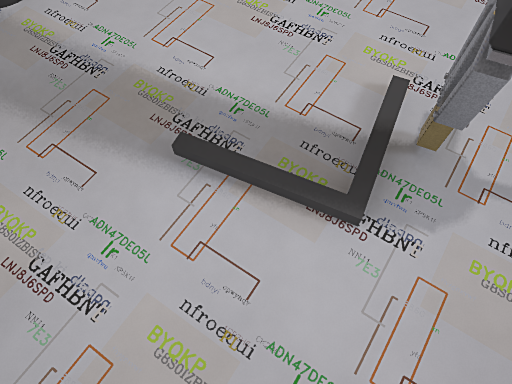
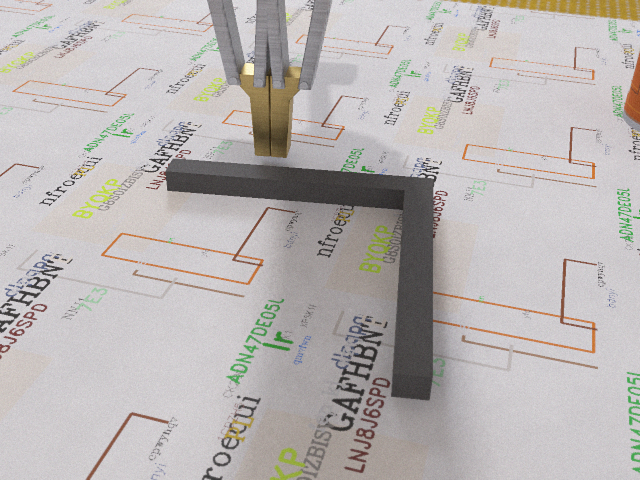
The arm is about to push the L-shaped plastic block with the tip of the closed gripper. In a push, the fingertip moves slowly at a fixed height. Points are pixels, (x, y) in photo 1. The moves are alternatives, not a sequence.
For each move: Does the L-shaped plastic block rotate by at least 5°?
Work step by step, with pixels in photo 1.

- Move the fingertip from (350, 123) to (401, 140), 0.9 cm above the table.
Center of mass: (319, 157)
Looking along the push, its line passes 4.2 cm left of the center of mass.
Pushing on the left turns it clockwise.
Answer: Yes

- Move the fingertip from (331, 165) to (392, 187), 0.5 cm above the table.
Center of mass: (319, 157)
Looking along the push, its line passes 0.2 cm right of the center of mass.
That leaves almost no lever to turn it.
Answer: No

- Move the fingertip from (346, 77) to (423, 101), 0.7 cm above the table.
Center of mass: (319, 157)
Looking along the push, its line passes 9.4 cm left of the center of mass.
Pushing on the left turns it clockwise.
Answer: Yes

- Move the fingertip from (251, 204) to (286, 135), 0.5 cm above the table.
Center of mass: (319, 157)
Looking along the push, its line passes 3.3 cm left of the center of mass.
Pushing on the left turns it clockwise.
Answer: Yes

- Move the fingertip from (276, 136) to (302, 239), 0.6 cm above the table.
Center of mass: (319, 157)
Looking along the push, its line passes 3.0 cm right of the center of mass.
Pushing on the right turns it counterclockwise.
Answer: Yes

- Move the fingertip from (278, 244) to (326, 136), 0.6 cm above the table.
Center of mass: (319, 157)
Looking along the push, its line passes 0.1 cm left of the center of mass.
That leaves almost no lever to turn it.
Answer: No

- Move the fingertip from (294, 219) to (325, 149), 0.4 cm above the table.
Center of mass: (319, 157)
Looking along the push, its line passes 0.2 cm right of the center of mass.
That leaves almost no lever to turn it.
Answer: No

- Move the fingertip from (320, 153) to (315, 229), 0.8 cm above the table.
Center of mass: (319, 157)
The line of the push goes through the center of mass.
That leaves almost no lever to turn it.
Answer: No
